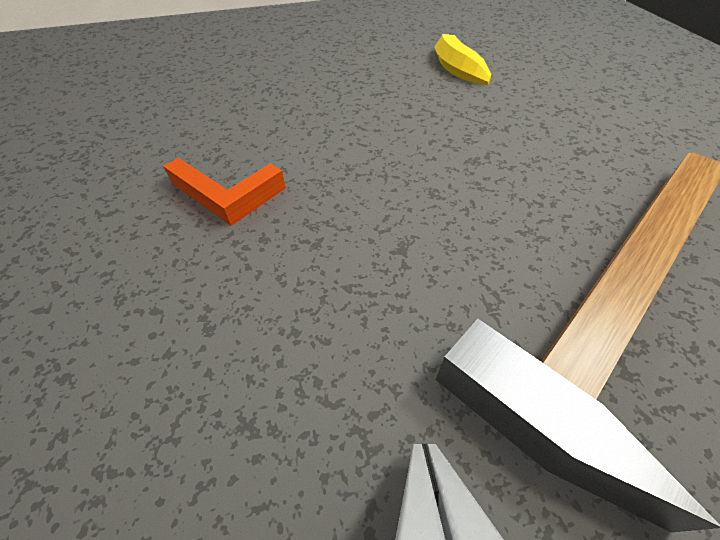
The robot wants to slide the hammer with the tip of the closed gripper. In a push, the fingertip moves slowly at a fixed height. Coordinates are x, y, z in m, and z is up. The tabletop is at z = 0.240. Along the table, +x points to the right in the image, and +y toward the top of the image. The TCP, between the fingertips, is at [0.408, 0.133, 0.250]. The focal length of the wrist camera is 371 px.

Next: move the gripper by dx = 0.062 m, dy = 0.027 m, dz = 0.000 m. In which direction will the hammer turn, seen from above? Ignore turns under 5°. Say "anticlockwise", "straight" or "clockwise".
straight
